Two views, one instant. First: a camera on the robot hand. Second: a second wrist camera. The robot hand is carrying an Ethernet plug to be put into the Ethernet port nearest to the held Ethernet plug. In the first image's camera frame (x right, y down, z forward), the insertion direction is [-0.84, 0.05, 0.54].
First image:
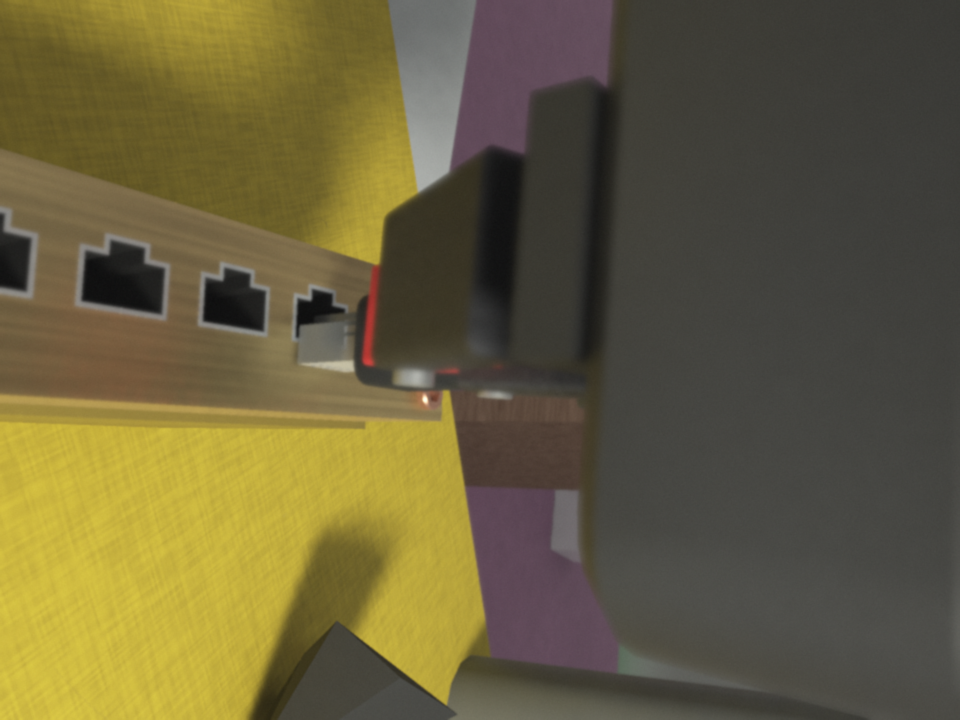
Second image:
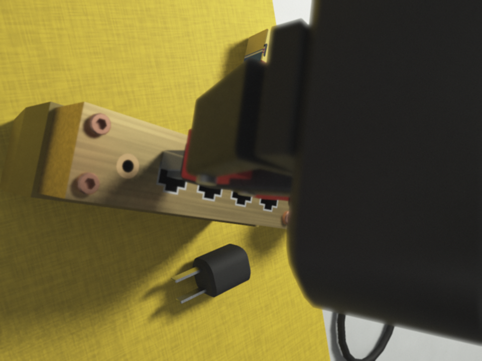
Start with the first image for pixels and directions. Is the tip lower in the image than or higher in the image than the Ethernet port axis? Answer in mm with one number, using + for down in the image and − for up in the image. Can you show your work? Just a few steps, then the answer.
Tip at (322, 349), Ethernet port at (321, 322)
Gap along the axis ≈ 0.2 mm
Pushed straight in, it lands at (321, 349)
Its miss has a component of 27.1 px down in the image
Scale that way ≈ 5.67 px/mm
Offset = 27.1 / 5.67 = 4.8 mm
Answer: 4.8

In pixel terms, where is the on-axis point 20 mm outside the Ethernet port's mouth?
(409, 313)

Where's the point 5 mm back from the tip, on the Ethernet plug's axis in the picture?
(343, 348)

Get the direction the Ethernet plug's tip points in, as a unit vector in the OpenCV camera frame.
[-0.84, 0.05, 0.54]

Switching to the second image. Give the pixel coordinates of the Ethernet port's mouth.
(173, 176)

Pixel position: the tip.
(175, 163)

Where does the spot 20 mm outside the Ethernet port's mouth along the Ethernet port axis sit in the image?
(209, 178)

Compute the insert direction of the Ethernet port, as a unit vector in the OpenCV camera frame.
[-0.72, -0.04, 0.69]

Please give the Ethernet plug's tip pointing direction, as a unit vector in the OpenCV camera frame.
[-0.72, -0.04, 0.69]

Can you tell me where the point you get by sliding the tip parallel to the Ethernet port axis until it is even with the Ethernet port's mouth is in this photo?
(174, 163)
